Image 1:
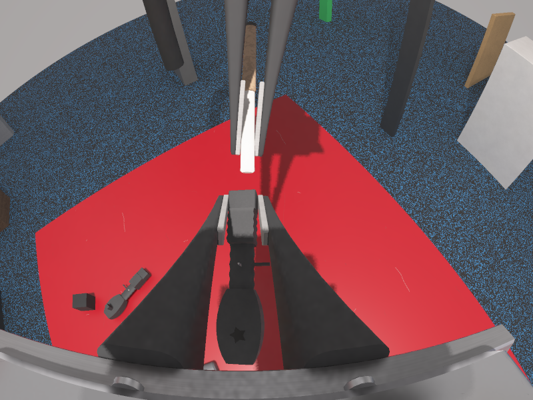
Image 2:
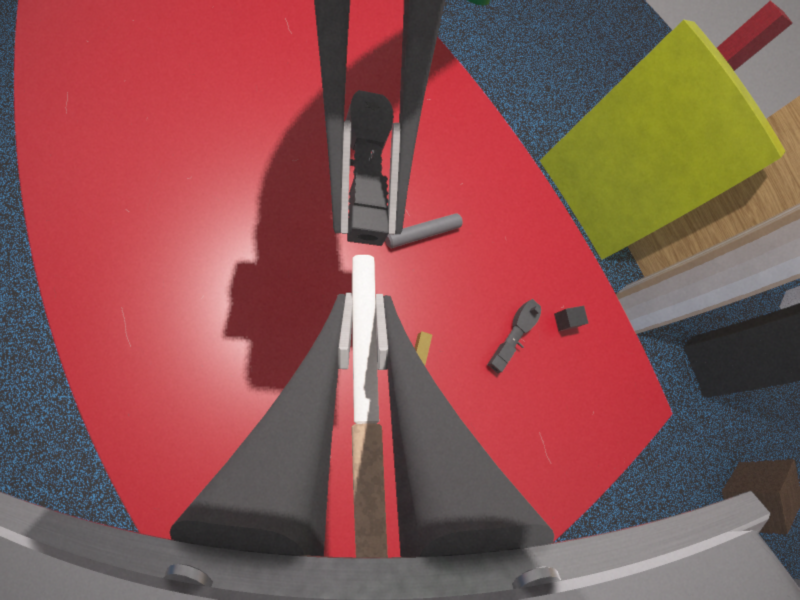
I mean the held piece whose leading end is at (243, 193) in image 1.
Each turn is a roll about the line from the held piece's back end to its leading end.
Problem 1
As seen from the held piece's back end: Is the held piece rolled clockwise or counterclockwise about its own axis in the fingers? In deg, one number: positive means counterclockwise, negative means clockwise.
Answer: 11

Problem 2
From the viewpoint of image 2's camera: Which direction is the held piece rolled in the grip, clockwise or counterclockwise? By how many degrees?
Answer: clockwise, 11°

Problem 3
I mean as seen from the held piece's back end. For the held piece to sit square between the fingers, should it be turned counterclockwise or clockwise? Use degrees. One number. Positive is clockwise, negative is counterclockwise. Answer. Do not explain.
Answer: 11

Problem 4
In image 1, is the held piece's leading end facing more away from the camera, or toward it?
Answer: away

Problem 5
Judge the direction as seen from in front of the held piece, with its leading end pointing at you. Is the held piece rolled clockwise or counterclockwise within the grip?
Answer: clockwise

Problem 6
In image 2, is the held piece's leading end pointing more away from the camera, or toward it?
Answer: toward
